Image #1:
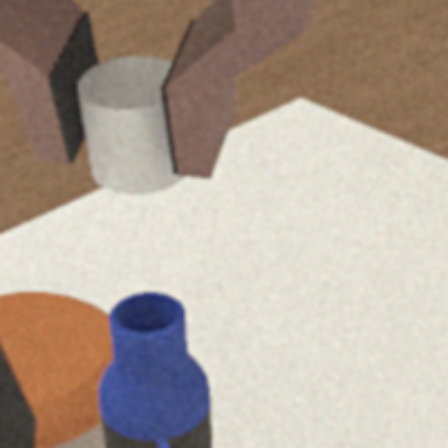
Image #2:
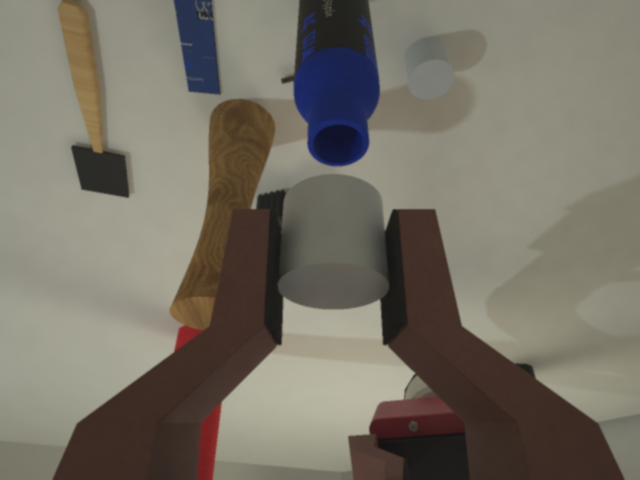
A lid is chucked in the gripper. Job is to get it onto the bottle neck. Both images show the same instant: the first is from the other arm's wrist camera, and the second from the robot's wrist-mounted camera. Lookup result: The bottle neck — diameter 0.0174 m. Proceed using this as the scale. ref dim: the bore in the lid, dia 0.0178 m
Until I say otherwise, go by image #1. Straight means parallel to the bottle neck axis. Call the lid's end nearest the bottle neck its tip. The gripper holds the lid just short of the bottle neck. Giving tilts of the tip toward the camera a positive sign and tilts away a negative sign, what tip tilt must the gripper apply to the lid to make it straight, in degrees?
+4°

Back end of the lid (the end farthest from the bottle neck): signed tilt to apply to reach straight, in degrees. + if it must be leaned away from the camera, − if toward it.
4°

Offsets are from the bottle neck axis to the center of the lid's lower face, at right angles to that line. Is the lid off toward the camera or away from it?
away

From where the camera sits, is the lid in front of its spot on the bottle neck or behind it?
behind

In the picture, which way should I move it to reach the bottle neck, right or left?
left

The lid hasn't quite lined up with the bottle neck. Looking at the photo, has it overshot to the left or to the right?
It has overshot to the right.
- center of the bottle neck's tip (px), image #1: (147, 313)
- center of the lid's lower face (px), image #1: (142, 167)
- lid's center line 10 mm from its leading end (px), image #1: (136, 125)
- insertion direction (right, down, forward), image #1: [0.02, 0.76, 0.65]
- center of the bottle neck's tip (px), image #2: (338, 144)
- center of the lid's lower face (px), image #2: (332, 205)
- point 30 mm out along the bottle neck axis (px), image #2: (341, 230)
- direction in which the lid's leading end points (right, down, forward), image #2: [0.01, -0.85, 0.53]
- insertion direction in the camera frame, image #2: [0.00, -0.81, 0.59]
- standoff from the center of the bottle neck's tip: 30.8 mm
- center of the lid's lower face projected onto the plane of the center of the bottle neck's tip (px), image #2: (331, 114)
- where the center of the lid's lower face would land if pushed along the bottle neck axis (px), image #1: (151, 285)
